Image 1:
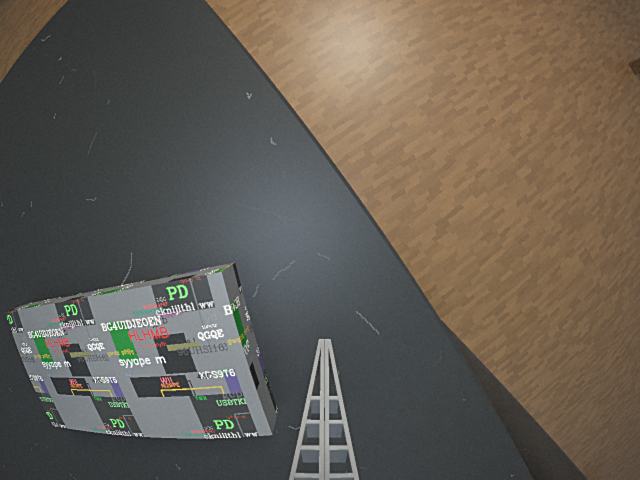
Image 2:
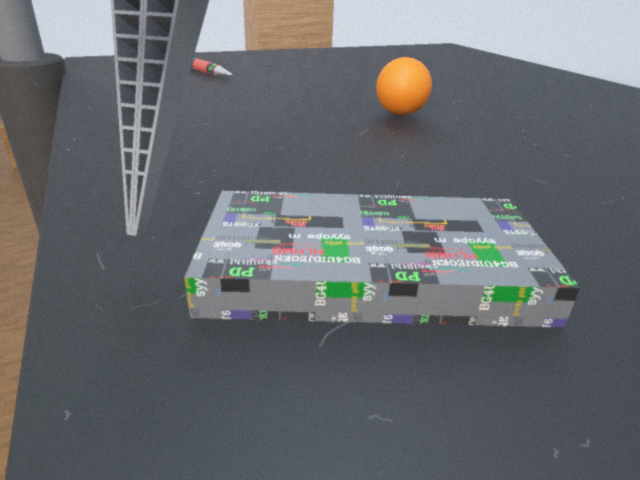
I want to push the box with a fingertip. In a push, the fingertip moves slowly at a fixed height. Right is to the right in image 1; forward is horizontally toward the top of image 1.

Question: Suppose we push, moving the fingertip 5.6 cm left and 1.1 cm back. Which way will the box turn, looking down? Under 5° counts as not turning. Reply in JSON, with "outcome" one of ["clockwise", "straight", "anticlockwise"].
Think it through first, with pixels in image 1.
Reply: The push goes from (324, 344) to (206, 359).
In image 1, it goes mostly left.
The center of mass is at (118, 365). Projected to the push's height, it's at (112, 369).
The push's line passes through the center of mass.
Pushing left, through the center of mass, slides it with almost no turn.
Answer: {"outcome": "straight"}

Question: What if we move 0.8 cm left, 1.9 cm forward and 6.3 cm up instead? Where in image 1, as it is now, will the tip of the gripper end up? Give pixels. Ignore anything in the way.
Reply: (293, 379)

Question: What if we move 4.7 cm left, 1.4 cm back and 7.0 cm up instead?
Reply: (165, 469)
